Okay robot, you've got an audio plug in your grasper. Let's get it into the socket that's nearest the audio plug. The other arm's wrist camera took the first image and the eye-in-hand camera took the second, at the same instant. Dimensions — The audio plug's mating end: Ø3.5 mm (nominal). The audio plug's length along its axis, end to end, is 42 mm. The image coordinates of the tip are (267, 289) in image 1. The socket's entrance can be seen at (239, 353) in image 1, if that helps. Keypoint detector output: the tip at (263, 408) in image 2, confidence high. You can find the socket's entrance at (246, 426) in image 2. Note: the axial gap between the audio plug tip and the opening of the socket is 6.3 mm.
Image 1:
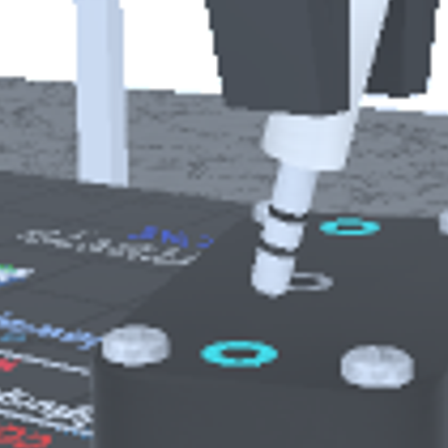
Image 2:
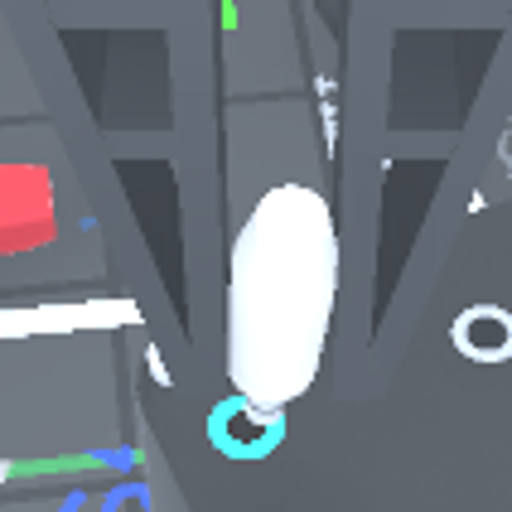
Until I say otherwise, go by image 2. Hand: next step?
Tilt the audio plug's back end 3° left and 16° away from the camera, pivoting on its tip. Move the audio plug 1.6 mm left and 2.3 mm away from the camera. Then guide it straight in.

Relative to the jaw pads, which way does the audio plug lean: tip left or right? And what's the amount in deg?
3° left
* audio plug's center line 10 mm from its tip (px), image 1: (292, 194)
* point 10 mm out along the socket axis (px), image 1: (237, 252)
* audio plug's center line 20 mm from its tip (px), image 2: (275, 333)
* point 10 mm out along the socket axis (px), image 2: (244, 365)
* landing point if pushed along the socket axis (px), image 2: (264, 446)
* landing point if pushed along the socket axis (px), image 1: (268, 354)
